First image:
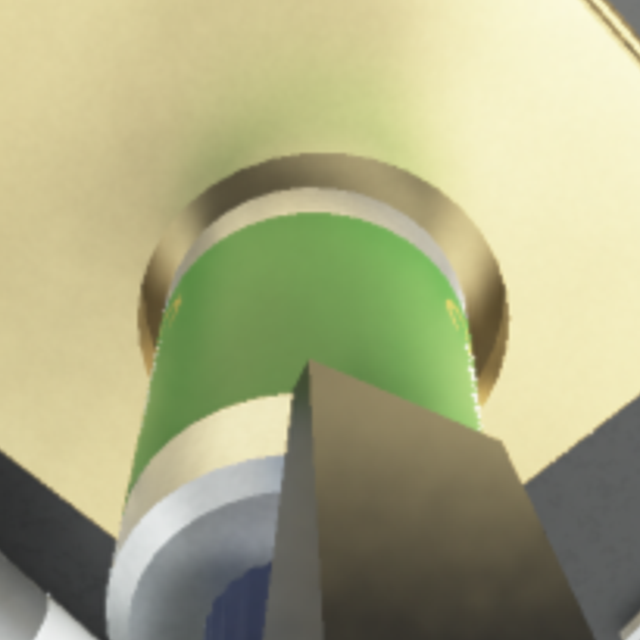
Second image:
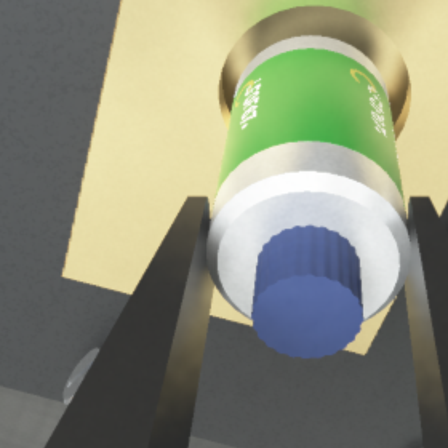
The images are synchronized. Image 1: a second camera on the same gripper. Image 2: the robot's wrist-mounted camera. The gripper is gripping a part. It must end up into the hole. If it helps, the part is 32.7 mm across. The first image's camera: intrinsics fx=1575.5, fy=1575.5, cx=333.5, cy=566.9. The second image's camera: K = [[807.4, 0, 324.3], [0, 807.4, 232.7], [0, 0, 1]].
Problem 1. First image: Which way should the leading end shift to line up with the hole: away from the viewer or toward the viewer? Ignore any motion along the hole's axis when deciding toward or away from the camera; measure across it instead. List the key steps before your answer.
The first image: leading end at (316, 322), hole at (323, 331)
The second image: leading end at (311, 104), hole at (314, 99)
Let g be the gap along the axis, d the offset away from the first image's camera, and s the offset to the right in the first image
s ≈ -0.8 mm
In the first image it looks -1.0 mm out along the axis: 0.46 g + 0.89 d = -1.0
In the second image it looks 1.2 mm out along the axis: 0.45 g - 0.39 d - 0.81 s = 1.2
Solving: g = 0.2 mm, d = -1.2 mm
Final answer: away
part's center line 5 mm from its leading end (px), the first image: (315, 344)
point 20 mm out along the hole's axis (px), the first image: (322, 424)
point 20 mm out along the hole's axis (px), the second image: (314, 146)
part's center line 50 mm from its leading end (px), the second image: (308, 245)
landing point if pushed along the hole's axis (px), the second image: (311, 104)
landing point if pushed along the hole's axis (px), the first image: (316, 321)
